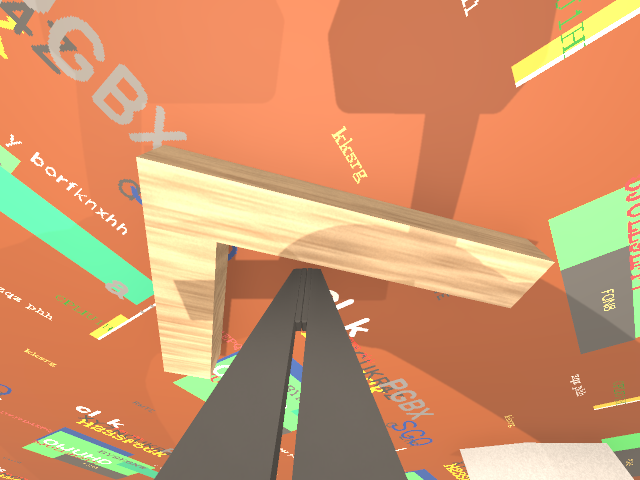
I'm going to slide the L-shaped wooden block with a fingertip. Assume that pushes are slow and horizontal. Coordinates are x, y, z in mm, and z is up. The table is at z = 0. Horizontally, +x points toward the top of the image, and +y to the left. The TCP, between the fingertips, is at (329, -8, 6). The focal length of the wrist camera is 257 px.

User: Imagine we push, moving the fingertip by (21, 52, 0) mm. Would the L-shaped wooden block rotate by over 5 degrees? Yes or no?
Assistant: No

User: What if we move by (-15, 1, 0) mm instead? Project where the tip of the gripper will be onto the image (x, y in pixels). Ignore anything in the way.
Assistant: (306, 296)

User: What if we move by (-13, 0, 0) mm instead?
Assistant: (308, 293)

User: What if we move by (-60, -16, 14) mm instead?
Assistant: (339, 380)
